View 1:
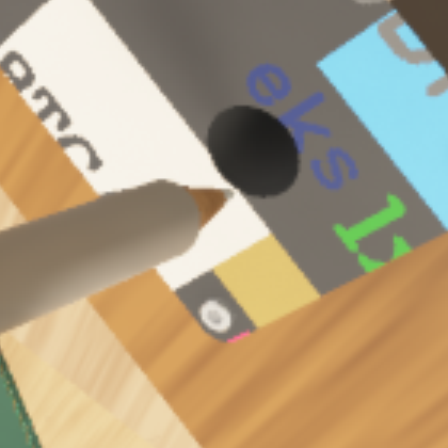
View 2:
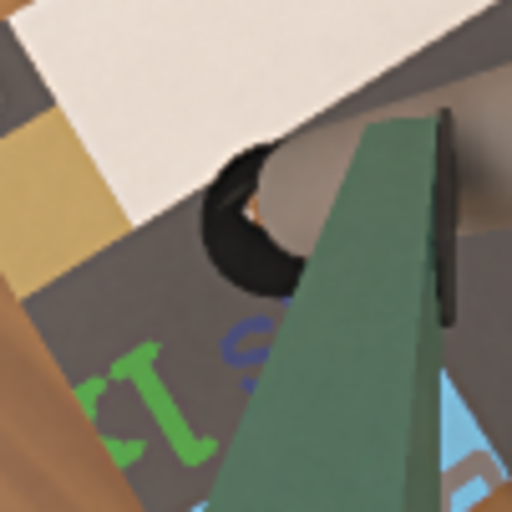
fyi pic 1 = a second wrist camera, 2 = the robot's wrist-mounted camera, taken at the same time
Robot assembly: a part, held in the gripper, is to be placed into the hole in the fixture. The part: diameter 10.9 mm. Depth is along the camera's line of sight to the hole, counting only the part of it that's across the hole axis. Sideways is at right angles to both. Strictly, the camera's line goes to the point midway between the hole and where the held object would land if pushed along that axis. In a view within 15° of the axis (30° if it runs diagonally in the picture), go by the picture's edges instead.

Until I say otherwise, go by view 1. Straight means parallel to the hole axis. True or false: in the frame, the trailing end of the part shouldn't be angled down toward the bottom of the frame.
False

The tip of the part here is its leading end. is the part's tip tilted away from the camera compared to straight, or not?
yes

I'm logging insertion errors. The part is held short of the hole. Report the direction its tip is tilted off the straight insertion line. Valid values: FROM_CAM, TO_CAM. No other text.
FROM_CAM

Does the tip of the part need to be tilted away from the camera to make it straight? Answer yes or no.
no

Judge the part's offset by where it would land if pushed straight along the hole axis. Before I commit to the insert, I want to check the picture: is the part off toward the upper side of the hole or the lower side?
It's off toward the lower side in the picture.

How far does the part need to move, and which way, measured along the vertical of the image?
2 mm toward the top

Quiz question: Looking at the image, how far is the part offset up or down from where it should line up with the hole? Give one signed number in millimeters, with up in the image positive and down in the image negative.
-2 mm
